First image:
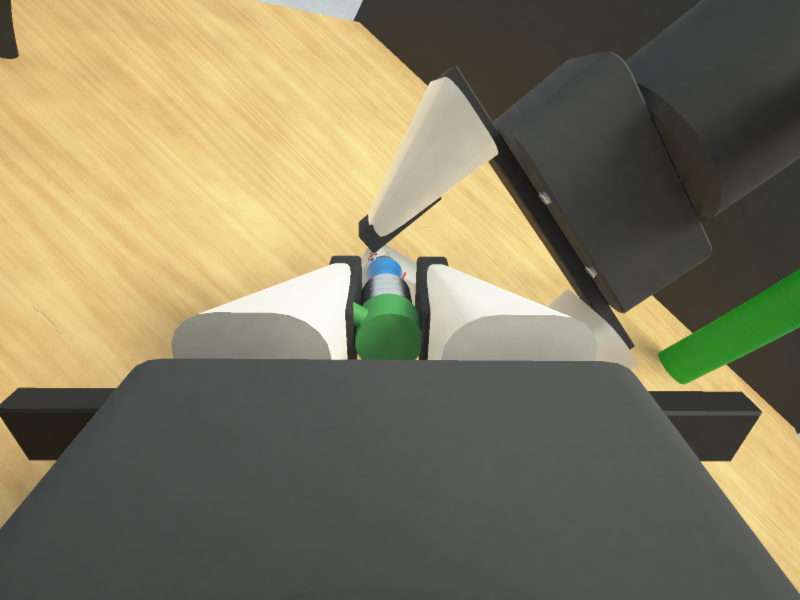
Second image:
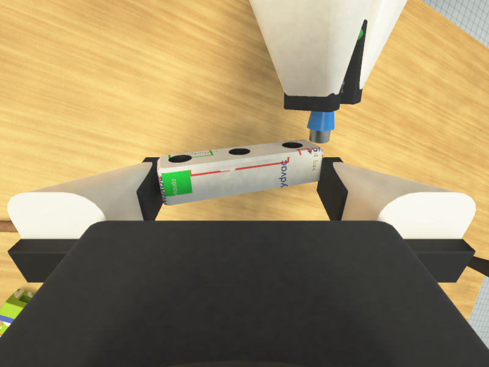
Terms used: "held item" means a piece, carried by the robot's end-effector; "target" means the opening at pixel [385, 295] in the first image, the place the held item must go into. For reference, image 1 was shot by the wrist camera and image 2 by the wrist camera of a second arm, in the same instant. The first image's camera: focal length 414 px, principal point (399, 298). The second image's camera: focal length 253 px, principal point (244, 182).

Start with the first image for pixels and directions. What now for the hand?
Move the piece 0.7 mm right and 12.9 mm away from the camera. Then slide it straight in.
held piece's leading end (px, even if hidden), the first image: (383, 267)
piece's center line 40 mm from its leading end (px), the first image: (388, 331)
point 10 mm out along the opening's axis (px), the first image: (386, 309)
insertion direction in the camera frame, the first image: [-0.03, -0.49, 0.87]
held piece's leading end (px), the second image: (319, 140)
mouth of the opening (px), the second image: (292, 145)
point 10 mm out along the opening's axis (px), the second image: (293, 124)
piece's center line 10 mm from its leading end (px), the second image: (321, 117)
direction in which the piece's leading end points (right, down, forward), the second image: [0.02, 0.88, 0.47]
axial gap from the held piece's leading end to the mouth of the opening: 4.3 mm
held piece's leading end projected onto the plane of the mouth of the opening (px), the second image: (318, 149)
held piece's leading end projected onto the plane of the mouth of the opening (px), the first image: (383, 262)
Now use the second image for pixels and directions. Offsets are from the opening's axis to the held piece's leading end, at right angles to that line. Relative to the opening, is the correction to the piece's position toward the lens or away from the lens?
Away from the lens
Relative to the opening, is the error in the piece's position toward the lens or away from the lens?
Toward the lens
